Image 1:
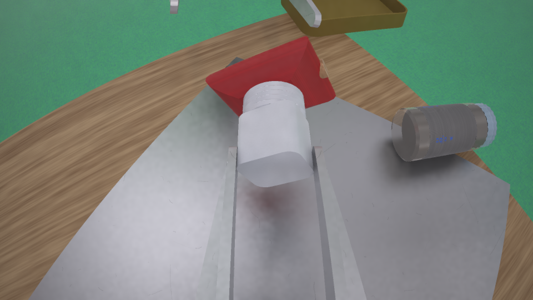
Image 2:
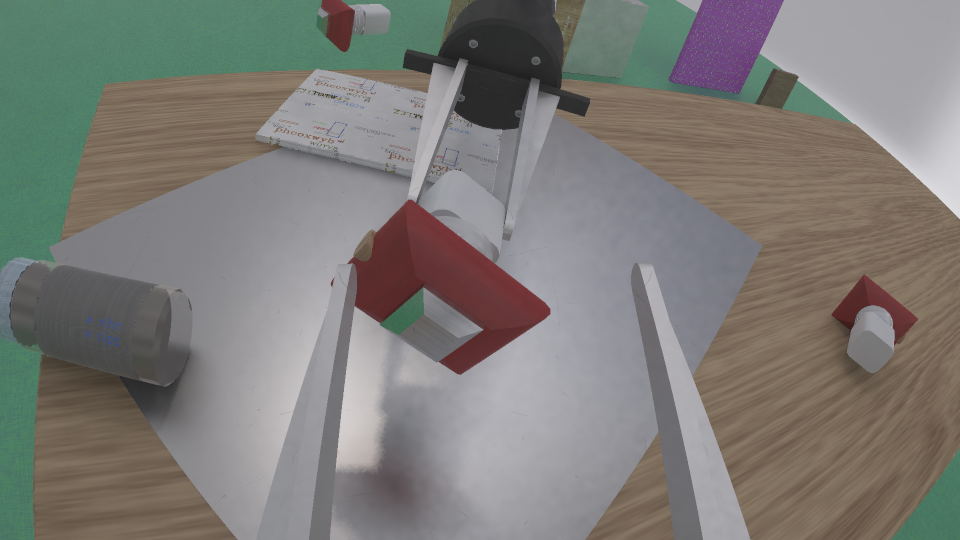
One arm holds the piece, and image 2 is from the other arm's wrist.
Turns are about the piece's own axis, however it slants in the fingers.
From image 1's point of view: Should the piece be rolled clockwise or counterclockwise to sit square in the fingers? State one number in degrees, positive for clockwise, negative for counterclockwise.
28
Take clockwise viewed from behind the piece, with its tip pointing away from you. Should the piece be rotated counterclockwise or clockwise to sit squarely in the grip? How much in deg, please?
28° clockwise
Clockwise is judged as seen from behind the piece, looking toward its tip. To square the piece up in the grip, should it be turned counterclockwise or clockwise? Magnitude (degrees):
28° clockwise
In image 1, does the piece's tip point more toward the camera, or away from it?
Away
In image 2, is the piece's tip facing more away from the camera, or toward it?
Toward
